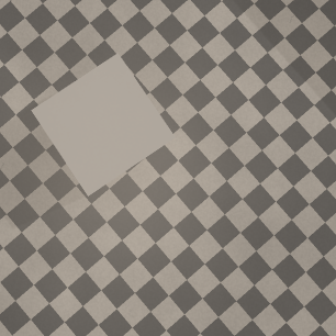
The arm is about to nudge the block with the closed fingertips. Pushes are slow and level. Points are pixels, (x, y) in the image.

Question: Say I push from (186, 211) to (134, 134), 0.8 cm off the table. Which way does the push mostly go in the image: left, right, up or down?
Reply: up

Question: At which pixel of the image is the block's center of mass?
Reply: (104, 127)

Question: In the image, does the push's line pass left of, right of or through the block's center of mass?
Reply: Right of it

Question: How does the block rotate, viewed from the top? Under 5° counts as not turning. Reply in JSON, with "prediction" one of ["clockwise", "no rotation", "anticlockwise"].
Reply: {"prediction": "anticlockwise"}
